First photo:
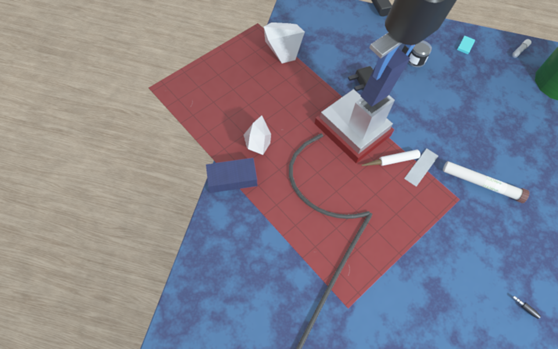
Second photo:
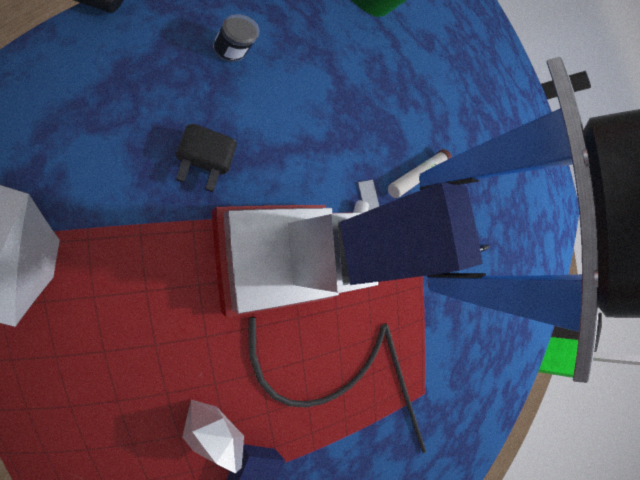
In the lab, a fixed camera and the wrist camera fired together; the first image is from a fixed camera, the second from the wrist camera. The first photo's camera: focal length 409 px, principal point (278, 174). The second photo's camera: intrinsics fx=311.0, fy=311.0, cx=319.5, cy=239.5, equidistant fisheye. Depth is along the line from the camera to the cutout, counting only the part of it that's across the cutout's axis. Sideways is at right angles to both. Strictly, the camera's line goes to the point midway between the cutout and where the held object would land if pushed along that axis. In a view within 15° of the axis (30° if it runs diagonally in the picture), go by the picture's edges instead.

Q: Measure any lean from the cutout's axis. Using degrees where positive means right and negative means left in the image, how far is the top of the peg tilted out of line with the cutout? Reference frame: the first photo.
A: 6°
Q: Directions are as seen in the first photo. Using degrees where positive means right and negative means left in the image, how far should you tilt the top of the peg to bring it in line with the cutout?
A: -6°
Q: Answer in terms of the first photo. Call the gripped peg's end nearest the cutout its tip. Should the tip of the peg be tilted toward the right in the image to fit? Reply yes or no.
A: yes
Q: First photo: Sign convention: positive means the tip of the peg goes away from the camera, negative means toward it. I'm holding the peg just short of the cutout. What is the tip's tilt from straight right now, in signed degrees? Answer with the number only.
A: -6
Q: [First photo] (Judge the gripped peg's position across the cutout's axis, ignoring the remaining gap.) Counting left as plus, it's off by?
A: 3.3 mm
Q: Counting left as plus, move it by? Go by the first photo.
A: -3.3 mm
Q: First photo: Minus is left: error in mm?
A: -3.3 mm
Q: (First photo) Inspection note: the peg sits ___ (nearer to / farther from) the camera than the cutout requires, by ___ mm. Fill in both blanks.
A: Farther from, 1.6 mm
